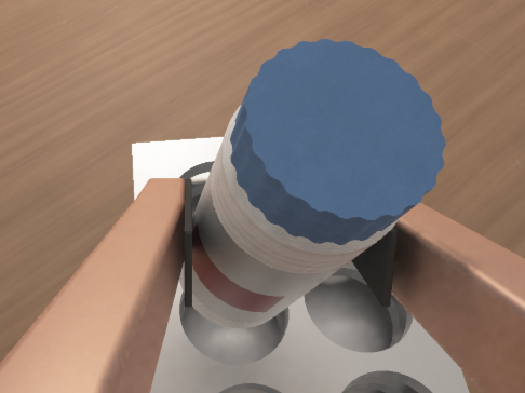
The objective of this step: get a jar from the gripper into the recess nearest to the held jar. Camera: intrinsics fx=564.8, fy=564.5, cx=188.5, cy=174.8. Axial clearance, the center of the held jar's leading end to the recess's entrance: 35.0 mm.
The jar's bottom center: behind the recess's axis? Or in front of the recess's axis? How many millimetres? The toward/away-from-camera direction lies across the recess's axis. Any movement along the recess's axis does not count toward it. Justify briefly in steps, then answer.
Bottom at (234,270), recess at (234,309)
Gap along the axis ≈ 35.0 mm
Pushed straight in, it lands at (228,310)
Its miss has a component of 2.6 px toward the viewer
Scale that way ≈ 2.7 px/mm
Offset = 2.6 / 2.7 = 1.0 mm
Final answer: In front, 1.0 mm

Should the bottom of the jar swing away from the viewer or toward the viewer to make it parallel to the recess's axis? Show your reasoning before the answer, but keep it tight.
Bottom at (234,270)
50 mm back along its center line: (280,210)
If it were straight, that would be at (249,180)
The difference has a component of 21.6 px toward the viewer
At about 3.72 px/mm, that's 21.6 / 3.72 = 5.8 mm
Its top leans asin(5.8 / 50) = 7° that way, so its bottom points away from the viewer
Final answer: Toward

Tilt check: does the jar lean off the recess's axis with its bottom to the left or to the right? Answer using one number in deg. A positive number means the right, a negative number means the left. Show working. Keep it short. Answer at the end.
Bottom at (234,270)
50 mm back along its center line: (280,210)
If it were straight, that would be at (249,180)
The difference has a component of 34.9 px to the right
At about 4.44 px/mm, that's 34.9 / 4.44 = 7.9 mm
Its top leans asin(7.9 / 50) = 9° that way, so its bottom points to the left
Final answer: -9
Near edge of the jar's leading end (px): (224,320)
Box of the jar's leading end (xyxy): [183, 221, 285, 322]
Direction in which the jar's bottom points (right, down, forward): [-0.13, 0.42, 0.90]
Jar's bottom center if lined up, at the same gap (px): (241,268)
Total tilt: 11°
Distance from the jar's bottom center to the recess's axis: 2.2 mm
